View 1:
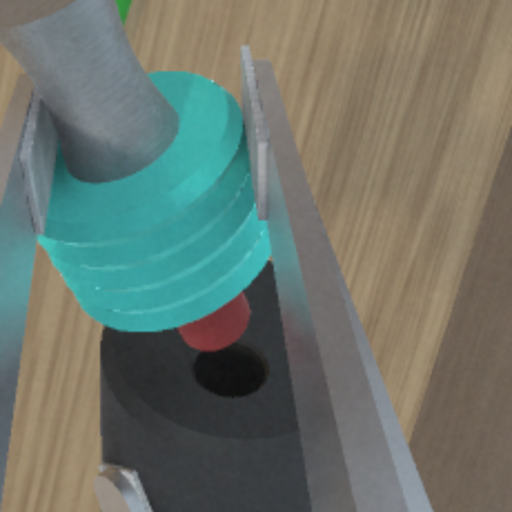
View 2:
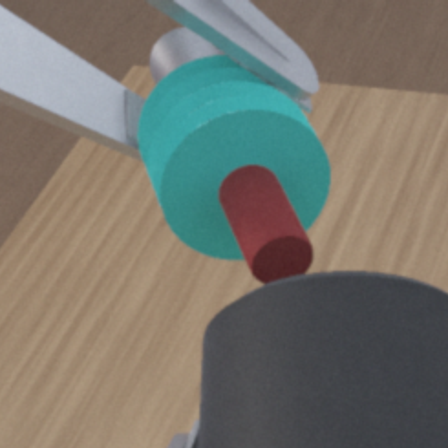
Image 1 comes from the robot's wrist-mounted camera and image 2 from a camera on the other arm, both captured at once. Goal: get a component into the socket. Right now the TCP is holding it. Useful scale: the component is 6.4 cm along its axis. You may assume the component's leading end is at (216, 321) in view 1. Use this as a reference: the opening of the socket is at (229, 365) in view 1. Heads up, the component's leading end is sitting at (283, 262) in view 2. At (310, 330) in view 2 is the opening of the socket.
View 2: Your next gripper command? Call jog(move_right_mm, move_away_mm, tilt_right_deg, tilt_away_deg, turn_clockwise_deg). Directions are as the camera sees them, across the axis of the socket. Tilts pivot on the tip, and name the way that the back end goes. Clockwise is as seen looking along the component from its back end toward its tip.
jog(4.6, -0.5, 19, -14, 0)

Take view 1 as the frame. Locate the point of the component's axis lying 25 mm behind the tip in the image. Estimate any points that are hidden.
(160, 213)

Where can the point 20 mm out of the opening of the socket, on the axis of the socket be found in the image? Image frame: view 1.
(238, 277)

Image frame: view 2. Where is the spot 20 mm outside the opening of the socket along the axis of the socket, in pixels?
(309, 230)

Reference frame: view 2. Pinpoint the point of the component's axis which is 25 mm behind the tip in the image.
(241, 174)

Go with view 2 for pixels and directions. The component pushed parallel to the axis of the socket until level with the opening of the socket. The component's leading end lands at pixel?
(283, 331)

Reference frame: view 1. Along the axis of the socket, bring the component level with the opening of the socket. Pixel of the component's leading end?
(210, 379)

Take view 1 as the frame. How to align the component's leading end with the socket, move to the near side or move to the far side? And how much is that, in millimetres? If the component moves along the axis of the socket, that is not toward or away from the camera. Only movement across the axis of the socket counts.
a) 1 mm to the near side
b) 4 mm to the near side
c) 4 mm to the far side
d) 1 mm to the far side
c
